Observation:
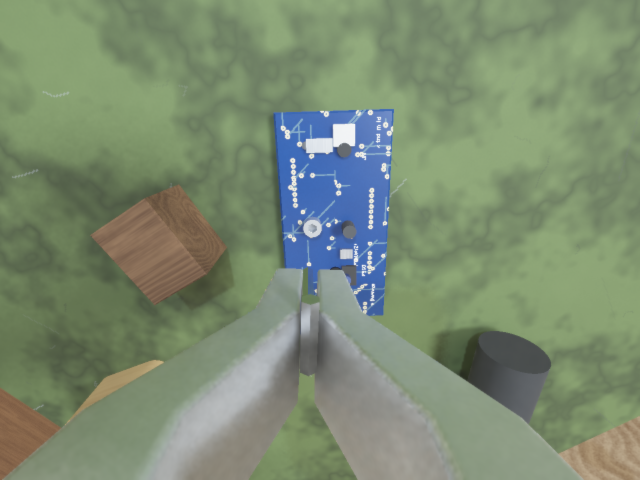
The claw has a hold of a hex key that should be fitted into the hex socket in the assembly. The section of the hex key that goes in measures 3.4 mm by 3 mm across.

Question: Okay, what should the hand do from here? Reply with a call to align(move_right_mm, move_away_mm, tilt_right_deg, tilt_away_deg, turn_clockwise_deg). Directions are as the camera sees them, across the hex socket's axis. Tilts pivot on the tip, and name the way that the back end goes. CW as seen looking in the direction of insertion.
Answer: align(1.1, 0.6, -1, 0, -4)
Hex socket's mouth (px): (312, 228)
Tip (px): (307, 271)
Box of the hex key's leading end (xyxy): [302, 266, 312, 276]
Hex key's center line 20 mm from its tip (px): (308, 309)
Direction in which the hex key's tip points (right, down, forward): [-0.04, -0.35, 0.94]
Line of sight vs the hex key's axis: 26°
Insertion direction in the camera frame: [-0.01, -0.35, 0.94]
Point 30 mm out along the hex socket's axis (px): (311, 255)
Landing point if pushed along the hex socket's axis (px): (309, 227)
